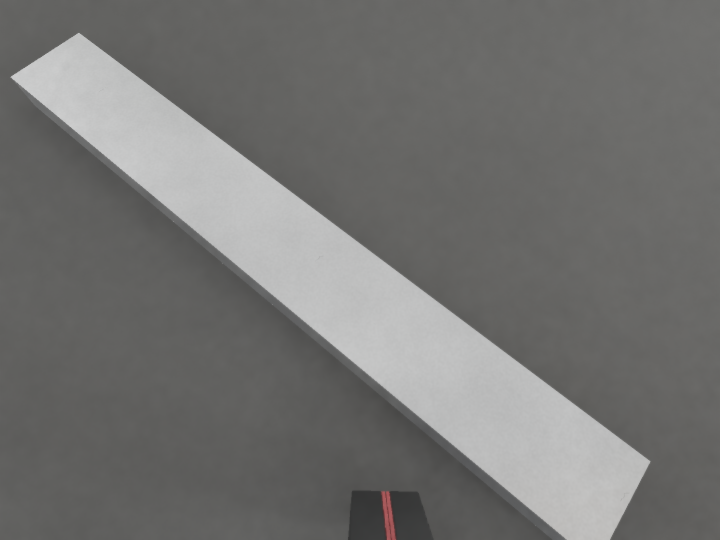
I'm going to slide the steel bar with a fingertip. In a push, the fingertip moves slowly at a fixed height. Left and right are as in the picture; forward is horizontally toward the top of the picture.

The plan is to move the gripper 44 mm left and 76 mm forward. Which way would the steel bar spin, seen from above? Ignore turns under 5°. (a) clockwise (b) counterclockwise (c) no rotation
c

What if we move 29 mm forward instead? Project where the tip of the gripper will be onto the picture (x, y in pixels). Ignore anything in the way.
[382, 403]
